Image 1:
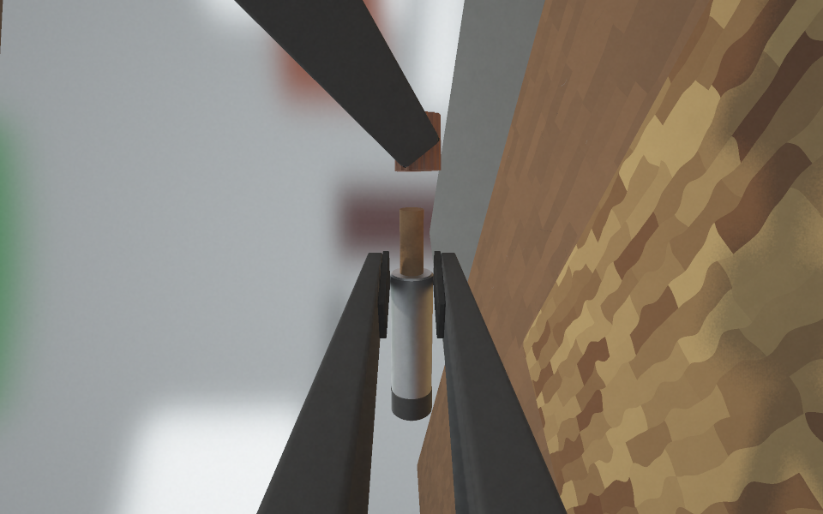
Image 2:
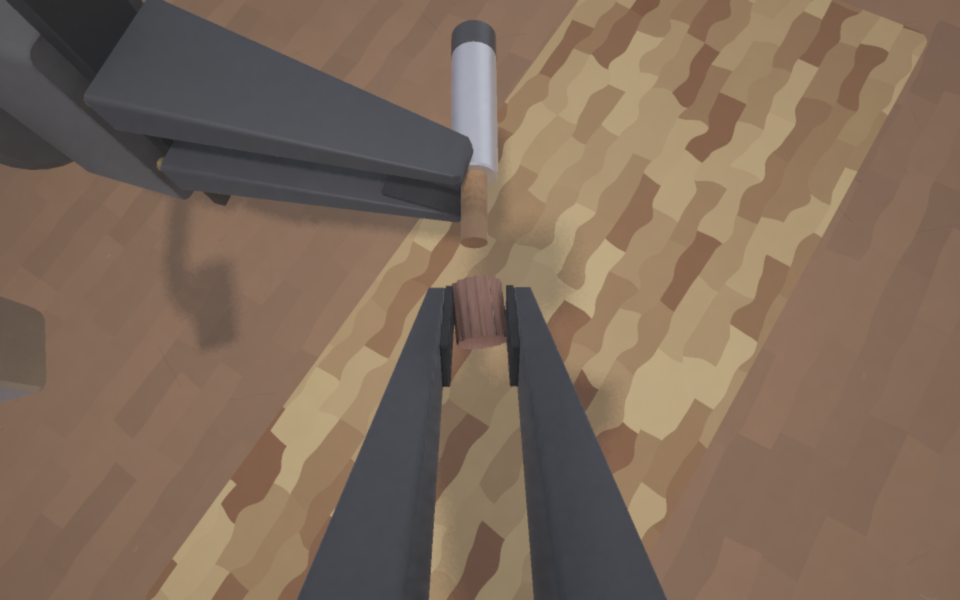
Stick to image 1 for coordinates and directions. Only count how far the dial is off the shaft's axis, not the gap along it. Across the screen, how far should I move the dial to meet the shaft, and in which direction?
2 mm to the left

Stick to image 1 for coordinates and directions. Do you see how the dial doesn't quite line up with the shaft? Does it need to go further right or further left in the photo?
It needs to go further left.

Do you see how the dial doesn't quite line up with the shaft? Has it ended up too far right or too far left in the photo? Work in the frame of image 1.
It's ended up too far right.

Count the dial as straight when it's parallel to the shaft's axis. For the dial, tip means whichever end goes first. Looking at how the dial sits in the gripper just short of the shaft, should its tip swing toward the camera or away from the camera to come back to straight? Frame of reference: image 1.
Its tip should swing 7° away from the camera.
